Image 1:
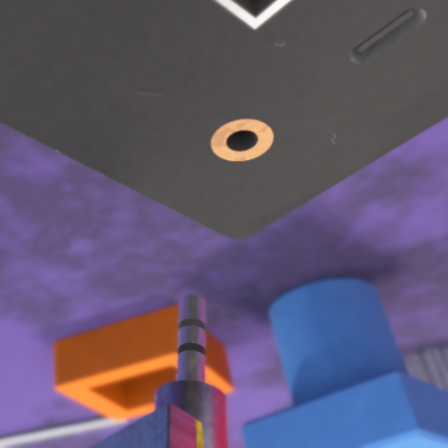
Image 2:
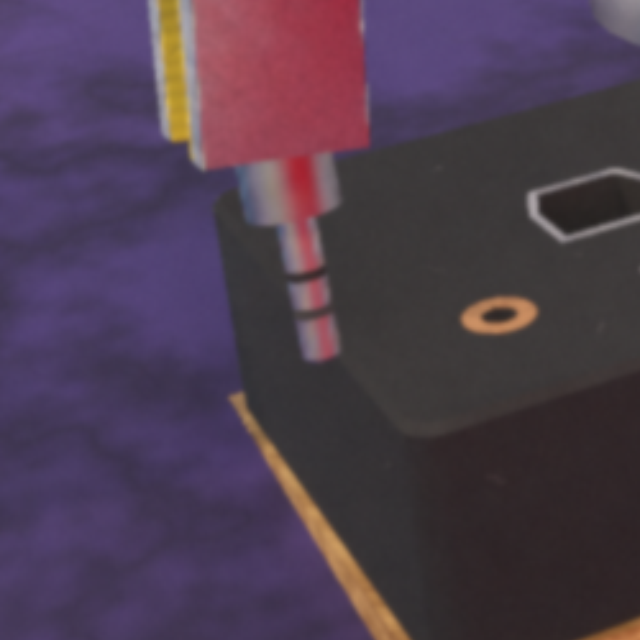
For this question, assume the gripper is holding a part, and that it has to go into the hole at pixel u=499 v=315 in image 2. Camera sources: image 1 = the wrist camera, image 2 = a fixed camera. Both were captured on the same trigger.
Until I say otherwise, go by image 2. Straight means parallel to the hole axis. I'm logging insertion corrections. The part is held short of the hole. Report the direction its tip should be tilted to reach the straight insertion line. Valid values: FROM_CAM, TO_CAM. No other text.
FROM_CAM
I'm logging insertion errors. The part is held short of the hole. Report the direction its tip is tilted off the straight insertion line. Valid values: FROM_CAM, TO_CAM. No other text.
TO_CAM
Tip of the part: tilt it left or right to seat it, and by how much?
Left by 3°
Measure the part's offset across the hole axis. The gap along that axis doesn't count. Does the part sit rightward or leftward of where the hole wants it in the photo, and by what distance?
Leftward, 16.9 mm
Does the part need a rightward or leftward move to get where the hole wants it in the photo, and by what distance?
Rightward, 16.9 mm
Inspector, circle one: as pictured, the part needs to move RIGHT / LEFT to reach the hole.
Right
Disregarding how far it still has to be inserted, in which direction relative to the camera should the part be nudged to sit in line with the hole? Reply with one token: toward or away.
away
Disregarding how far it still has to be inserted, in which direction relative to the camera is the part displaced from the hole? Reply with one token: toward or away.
toward
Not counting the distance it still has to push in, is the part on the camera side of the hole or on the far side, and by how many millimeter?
On the camera side, 17.7 mm.
